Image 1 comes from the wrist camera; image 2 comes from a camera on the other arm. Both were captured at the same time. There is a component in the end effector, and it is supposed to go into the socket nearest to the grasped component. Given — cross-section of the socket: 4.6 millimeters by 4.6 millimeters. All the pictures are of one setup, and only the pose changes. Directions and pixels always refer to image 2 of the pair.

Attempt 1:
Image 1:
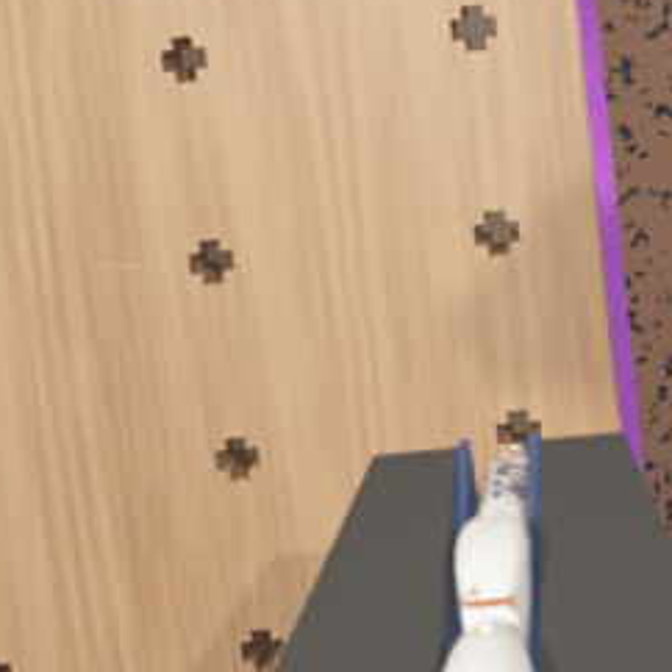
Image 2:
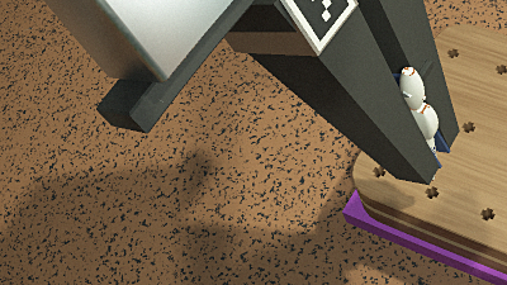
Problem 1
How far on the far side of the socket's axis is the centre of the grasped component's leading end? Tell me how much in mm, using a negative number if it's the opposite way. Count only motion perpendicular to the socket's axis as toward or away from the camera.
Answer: 0.0

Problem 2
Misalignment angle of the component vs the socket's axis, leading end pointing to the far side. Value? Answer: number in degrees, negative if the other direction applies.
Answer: 0

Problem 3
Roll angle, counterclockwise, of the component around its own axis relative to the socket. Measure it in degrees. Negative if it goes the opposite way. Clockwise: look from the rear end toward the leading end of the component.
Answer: 0
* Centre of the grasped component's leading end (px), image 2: [428, 177]
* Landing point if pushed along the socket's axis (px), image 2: [431, 192]

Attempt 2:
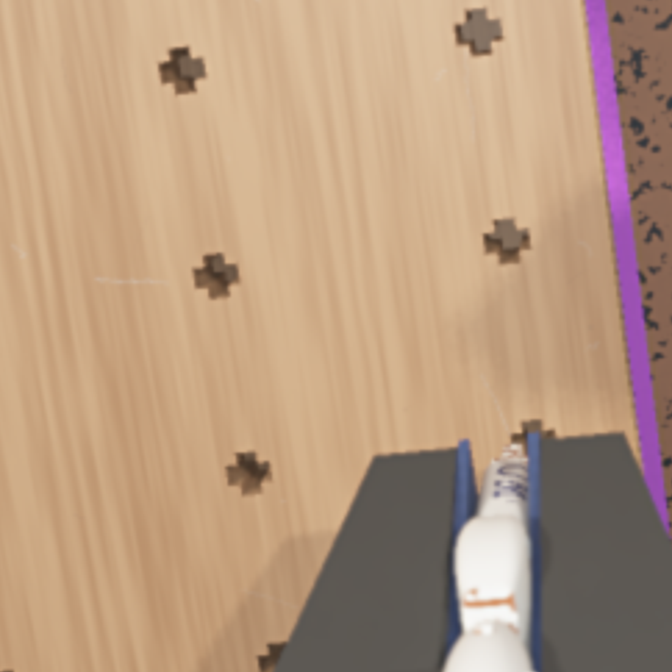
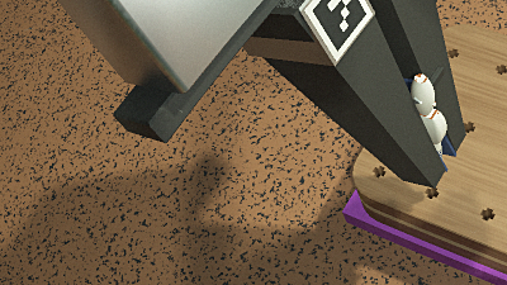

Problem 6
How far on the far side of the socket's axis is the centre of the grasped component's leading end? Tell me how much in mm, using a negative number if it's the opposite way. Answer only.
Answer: 0.8

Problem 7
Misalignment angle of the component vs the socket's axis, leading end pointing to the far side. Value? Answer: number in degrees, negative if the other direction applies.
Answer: 2

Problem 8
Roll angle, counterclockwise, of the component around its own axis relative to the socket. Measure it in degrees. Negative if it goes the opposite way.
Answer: -1
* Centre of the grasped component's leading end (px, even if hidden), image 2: [433, 178]
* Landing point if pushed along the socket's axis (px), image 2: [435, 189]

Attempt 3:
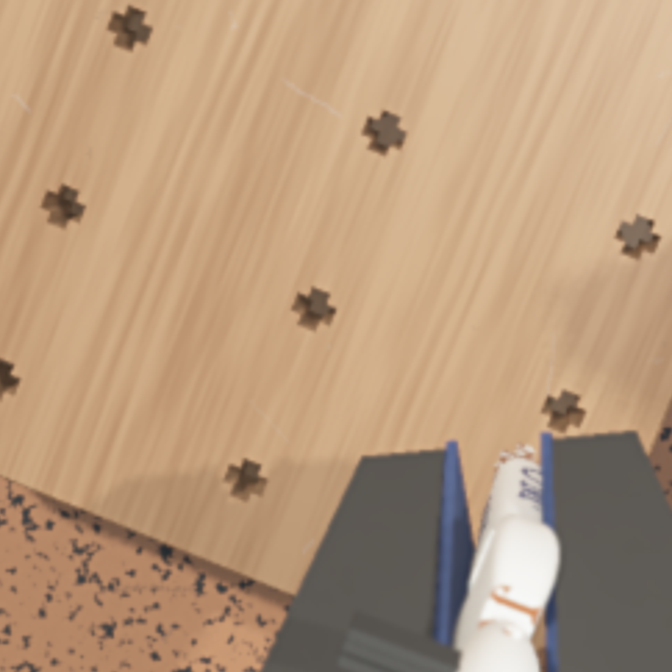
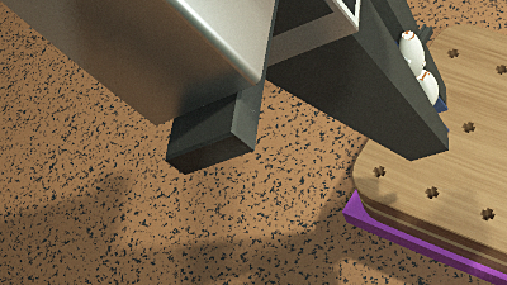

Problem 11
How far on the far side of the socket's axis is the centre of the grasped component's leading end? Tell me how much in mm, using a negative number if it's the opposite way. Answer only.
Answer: 3.8

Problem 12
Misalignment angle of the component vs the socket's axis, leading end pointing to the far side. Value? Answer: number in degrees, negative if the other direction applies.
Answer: 0

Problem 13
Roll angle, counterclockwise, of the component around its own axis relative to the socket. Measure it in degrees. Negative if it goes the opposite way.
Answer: 1
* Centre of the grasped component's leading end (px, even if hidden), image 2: [428, 151]
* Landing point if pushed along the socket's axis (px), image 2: [434, 182]
